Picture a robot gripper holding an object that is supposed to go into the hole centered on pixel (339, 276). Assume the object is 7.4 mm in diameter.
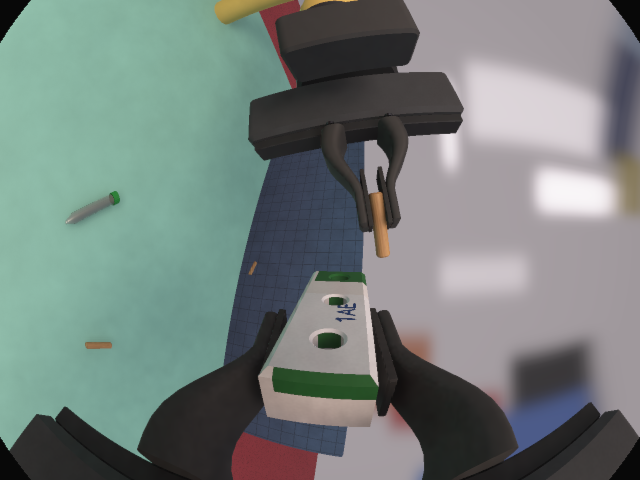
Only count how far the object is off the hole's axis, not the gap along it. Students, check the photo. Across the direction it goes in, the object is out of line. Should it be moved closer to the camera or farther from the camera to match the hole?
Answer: Closer

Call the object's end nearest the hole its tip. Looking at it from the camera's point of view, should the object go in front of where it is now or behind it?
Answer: front

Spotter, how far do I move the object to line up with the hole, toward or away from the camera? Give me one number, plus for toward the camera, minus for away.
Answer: +28.6 mm

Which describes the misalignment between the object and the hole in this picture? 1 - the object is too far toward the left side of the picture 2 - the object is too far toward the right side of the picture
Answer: 2

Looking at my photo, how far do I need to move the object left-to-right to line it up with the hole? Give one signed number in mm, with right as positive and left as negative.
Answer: -20.0 mm

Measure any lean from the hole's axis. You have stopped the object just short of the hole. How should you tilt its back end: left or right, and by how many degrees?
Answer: Right, 9°
